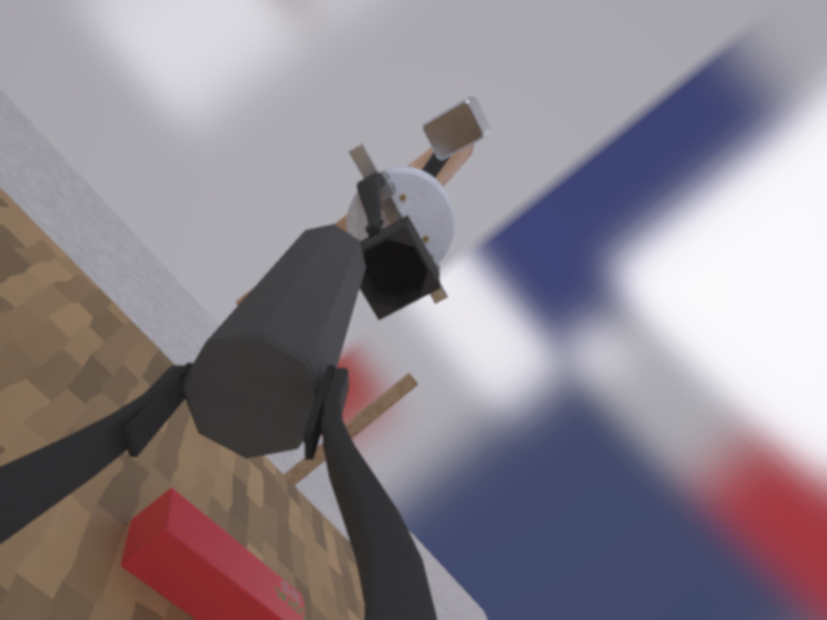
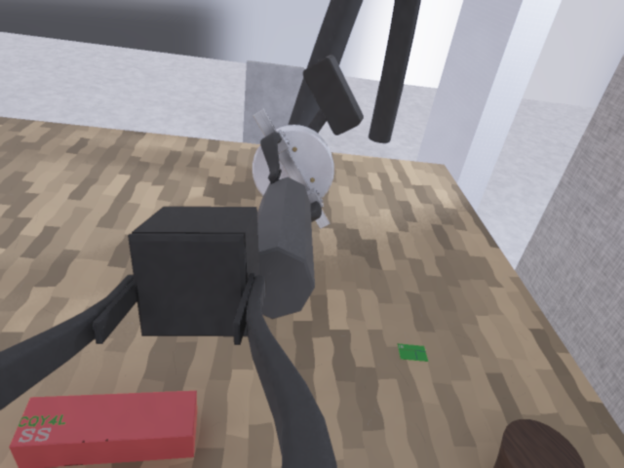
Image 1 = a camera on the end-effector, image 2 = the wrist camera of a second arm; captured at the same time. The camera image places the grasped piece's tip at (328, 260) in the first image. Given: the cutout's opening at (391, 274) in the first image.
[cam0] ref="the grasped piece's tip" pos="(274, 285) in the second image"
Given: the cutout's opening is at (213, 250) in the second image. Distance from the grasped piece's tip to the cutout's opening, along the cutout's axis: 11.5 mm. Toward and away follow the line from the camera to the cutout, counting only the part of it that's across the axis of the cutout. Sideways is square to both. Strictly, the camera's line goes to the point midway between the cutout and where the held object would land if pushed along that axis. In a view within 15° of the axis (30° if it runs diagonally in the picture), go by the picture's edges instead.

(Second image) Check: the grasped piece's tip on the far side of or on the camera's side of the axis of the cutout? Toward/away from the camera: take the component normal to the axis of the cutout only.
far side

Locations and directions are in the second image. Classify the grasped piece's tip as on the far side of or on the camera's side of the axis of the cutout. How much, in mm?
far side, 10.9 mm

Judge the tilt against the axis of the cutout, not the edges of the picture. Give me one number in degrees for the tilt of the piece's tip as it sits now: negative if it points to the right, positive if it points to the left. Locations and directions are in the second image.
-2°

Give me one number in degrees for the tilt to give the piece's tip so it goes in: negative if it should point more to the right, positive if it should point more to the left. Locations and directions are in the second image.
+2°

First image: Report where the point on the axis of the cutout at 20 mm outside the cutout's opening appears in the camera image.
(389, 285)

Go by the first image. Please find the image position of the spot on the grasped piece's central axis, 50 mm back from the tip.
(311, 291)

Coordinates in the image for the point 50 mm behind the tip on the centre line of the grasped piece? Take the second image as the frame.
(280, 243)

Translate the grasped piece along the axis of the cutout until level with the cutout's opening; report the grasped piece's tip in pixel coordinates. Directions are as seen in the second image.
(272, 297)

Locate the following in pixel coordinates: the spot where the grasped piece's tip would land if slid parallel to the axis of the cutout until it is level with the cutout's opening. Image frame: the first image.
(332, 254)
